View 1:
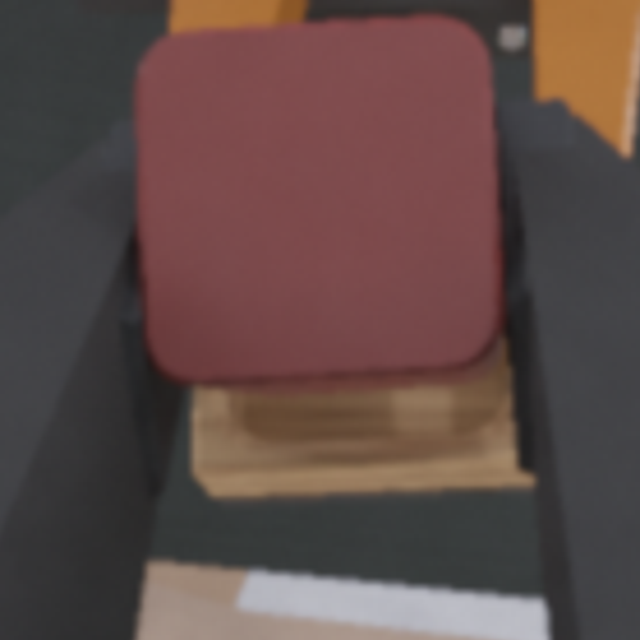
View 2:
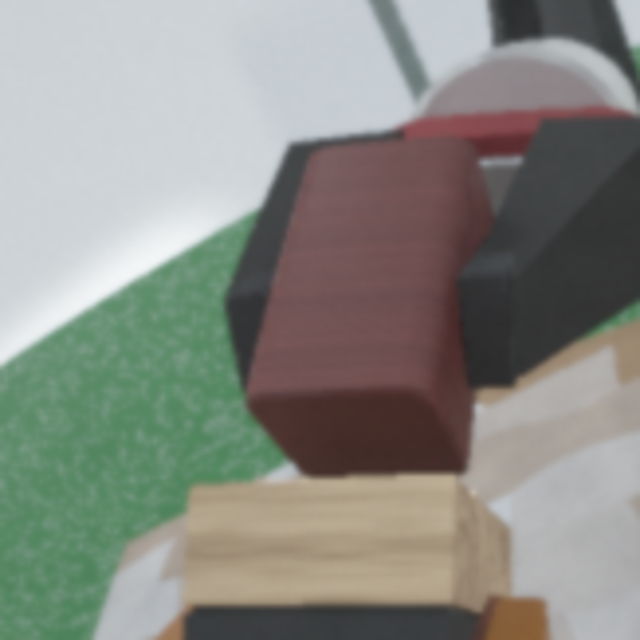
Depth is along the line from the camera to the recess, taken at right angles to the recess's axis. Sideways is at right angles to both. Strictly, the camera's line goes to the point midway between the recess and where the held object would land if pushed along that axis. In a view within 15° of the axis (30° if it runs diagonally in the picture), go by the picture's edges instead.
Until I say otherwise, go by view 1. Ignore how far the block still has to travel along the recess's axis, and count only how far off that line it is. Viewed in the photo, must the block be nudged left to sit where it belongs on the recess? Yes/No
Yes
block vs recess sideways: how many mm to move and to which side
0.9 mm, left
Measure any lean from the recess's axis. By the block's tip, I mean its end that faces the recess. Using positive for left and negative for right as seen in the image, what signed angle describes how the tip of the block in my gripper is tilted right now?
-3°
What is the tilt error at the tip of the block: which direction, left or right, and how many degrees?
Right, 3°
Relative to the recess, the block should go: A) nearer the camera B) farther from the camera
A
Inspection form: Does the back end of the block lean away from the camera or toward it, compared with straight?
The back end leans 11° toward the camera.
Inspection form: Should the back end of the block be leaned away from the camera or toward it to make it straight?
The back end should be leaned 11° away from the camera.
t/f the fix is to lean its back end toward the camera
false
